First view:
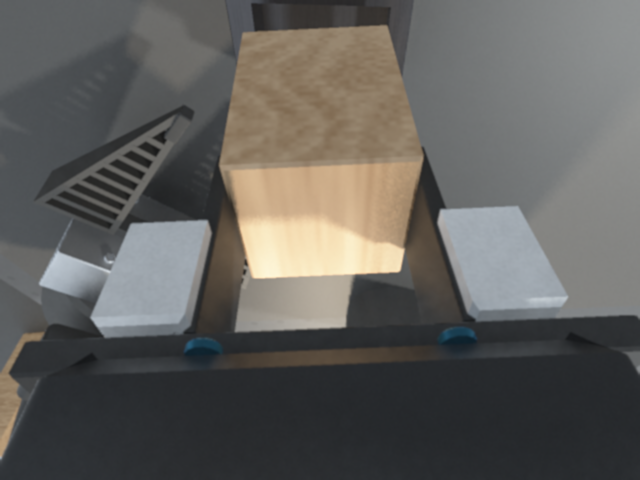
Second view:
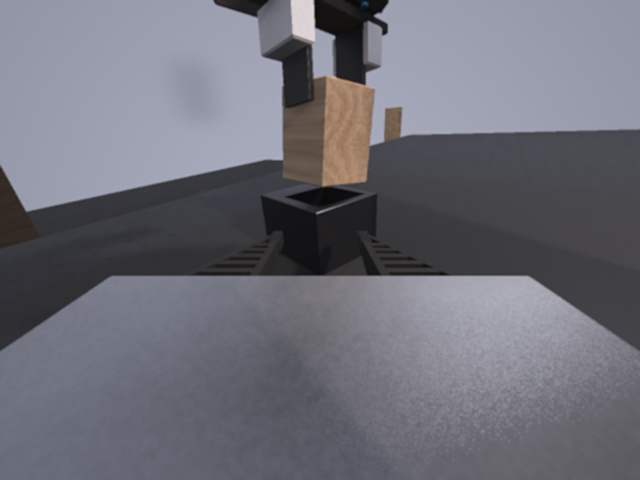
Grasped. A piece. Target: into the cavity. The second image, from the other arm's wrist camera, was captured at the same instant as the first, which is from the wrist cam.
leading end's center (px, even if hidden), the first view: (317, 92)
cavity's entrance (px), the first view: (320, 71)
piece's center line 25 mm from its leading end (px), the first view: (320, 143)
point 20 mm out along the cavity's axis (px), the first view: (314, 106)
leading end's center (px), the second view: (324, 180)
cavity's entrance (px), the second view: (323, 195)
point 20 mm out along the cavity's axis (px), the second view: (322, 165)
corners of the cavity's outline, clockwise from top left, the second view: (283, 196), (326, 185), (365, 193), (320, 208)
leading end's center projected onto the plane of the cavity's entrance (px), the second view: (325, 195)
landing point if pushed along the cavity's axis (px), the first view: (320, 74)
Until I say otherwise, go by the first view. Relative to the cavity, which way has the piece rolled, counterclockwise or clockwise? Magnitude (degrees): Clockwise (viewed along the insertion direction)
counterclockwise, 1.3°
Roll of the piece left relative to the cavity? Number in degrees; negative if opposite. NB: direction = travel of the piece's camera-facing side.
1.3
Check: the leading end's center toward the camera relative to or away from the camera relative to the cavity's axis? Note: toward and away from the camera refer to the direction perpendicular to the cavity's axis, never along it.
away
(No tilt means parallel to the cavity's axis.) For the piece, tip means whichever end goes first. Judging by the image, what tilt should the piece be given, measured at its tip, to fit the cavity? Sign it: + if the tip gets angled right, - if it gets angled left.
7.1°
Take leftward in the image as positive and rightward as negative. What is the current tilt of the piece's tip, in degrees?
7.1°
